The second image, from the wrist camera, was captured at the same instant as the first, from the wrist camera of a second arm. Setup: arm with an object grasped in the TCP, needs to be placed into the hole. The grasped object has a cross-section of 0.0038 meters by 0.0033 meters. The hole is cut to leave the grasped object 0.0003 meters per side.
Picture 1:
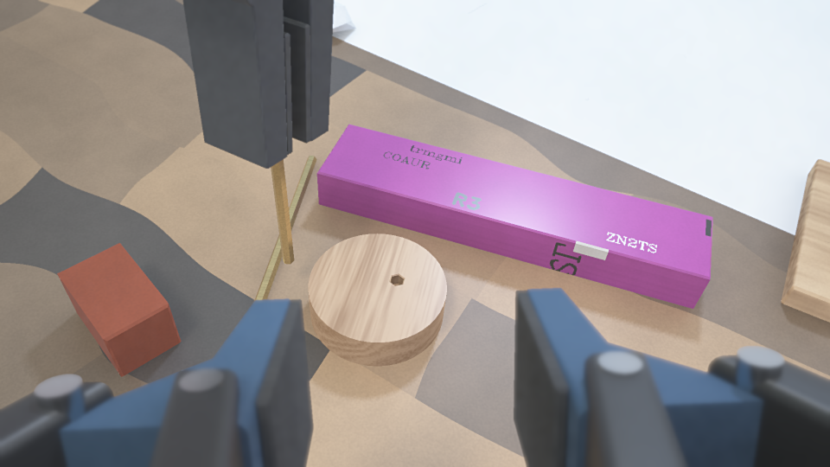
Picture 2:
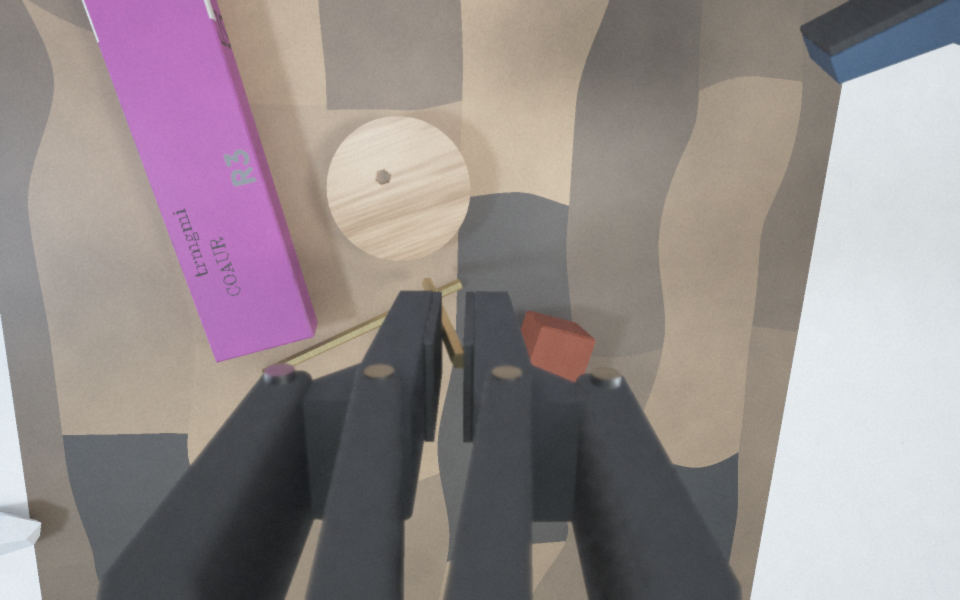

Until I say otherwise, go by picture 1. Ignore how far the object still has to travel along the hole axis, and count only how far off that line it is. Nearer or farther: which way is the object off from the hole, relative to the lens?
Farther

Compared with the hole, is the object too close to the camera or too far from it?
Too far

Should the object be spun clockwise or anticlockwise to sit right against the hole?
anticlockwise

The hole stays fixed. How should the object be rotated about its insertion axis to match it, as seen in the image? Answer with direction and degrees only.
counterclockwise 19 degrees

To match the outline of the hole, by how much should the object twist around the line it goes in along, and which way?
Anticlockwise, 19°.

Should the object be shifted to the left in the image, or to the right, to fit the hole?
It should be shifted to the right.
